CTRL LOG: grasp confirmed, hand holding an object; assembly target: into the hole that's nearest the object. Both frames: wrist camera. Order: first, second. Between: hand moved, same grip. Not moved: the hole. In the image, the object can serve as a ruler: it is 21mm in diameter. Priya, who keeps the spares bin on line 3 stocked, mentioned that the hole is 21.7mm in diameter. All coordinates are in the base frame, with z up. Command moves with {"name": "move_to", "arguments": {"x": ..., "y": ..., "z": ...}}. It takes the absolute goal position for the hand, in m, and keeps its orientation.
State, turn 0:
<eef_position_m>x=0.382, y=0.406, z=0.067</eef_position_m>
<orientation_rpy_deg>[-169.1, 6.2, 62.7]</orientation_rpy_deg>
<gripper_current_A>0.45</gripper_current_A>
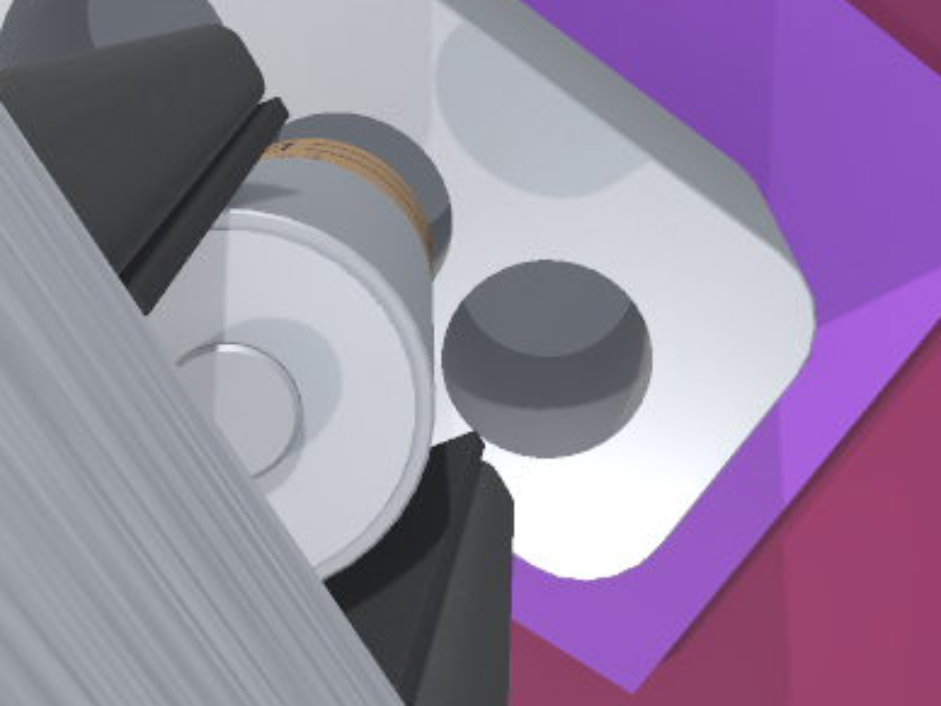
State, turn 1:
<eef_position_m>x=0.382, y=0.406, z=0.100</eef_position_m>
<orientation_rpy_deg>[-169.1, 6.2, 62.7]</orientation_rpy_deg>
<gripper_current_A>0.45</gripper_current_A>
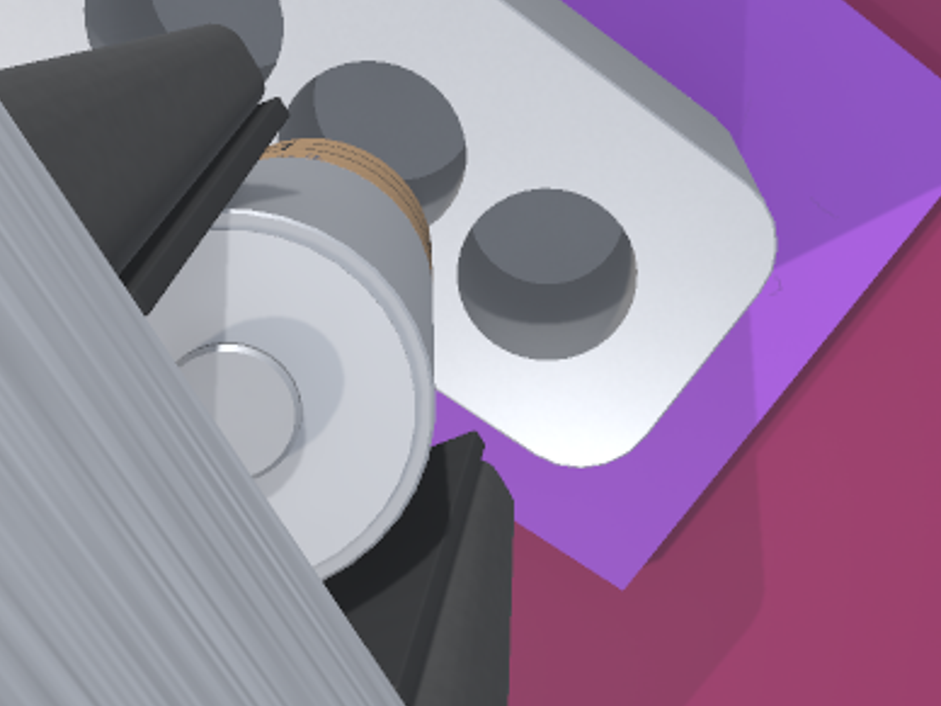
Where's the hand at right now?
x=0.382, y=0.406, z=0.100

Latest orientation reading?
[-169.1, 6.2, 62.7]

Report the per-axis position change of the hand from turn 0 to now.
x=0.000, y=0.000, z=0.033
